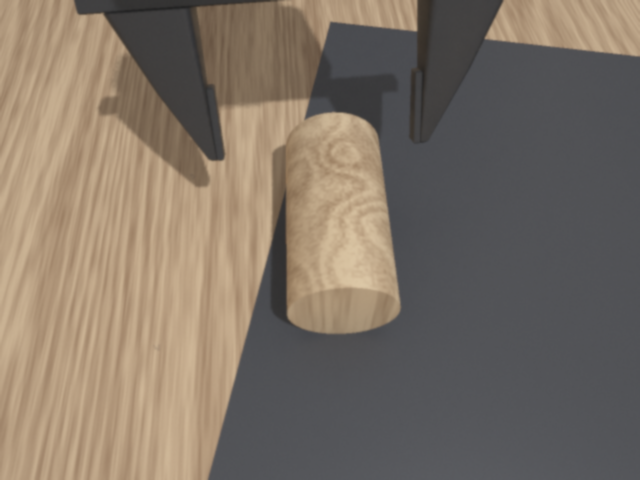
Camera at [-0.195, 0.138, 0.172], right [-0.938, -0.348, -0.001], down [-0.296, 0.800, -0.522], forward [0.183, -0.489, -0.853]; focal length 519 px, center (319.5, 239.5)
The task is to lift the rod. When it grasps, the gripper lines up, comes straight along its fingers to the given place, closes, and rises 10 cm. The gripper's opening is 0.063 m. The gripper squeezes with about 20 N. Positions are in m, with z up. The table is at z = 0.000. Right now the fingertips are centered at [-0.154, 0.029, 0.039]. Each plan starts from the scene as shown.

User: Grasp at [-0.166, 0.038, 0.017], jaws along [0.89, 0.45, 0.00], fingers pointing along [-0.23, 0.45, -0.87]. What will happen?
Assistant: It's held firmly, and lifts cleanly.

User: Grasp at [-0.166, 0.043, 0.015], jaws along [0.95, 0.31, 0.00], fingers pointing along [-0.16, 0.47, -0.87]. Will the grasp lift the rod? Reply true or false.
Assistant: true

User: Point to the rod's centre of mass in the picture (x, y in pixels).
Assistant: [337, 221]

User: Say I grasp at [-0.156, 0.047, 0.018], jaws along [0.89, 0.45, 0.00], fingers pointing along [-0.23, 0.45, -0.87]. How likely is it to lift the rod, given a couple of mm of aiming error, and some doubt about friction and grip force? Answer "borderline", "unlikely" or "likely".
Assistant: likely

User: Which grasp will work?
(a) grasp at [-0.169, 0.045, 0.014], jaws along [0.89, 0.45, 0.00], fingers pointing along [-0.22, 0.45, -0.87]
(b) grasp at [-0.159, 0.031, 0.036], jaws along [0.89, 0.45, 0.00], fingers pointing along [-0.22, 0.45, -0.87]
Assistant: (a)

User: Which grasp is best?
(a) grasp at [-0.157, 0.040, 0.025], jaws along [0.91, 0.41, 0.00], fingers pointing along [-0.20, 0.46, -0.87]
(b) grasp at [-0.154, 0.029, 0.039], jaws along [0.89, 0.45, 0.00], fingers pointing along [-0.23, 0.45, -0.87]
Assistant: (a)

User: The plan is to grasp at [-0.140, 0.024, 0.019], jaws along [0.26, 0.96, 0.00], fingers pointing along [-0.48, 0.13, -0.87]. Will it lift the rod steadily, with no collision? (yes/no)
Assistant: no

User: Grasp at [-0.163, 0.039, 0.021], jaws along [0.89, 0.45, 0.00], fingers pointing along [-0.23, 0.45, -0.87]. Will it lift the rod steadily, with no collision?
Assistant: Yes.

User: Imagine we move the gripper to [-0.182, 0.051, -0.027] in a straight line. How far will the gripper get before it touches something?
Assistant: About 0.044 m
